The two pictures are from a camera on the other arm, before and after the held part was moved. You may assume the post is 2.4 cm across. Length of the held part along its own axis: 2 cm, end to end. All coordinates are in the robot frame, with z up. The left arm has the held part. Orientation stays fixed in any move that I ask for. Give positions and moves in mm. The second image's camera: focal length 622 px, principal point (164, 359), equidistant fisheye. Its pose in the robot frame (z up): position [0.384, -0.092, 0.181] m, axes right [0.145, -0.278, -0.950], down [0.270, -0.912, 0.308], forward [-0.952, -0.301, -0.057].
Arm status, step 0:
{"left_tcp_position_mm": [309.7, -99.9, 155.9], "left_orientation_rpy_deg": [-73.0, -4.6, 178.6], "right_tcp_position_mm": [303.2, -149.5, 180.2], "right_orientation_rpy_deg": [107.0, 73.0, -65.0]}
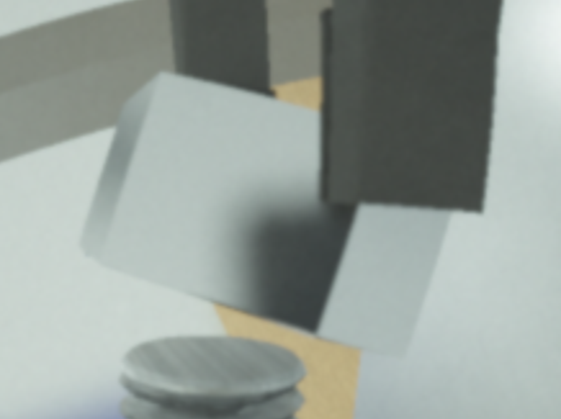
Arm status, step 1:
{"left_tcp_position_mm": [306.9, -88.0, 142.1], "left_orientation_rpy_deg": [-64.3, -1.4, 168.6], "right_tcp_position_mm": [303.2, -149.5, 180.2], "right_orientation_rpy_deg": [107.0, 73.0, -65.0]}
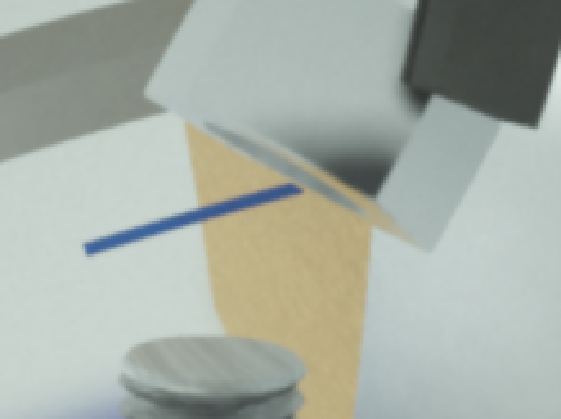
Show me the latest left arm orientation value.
[-64.3, -1.4, 168.6]
